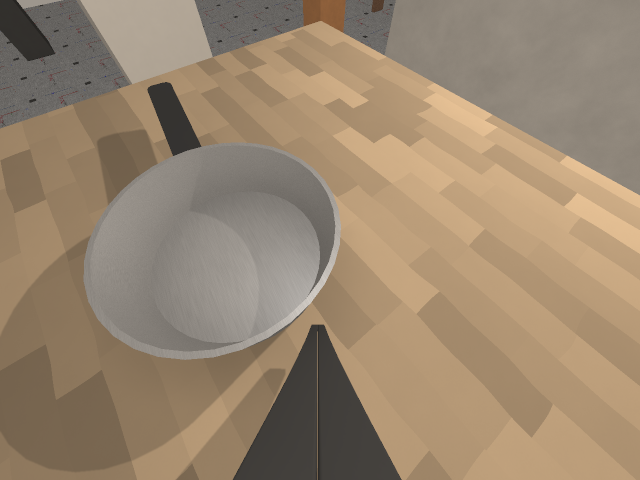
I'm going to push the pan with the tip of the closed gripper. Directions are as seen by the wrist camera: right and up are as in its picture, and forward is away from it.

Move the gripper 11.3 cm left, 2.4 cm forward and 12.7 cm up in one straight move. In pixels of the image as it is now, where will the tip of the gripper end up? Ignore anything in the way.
[155, 132]

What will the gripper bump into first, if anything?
The pan

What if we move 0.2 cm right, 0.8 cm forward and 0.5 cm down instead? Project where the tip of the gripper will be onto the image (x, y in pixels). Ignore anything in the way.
[321, 331]

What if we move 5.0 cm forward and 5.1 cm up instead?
[318, 241]

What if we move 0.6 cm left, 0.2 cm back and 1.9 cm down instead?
[307, 361]
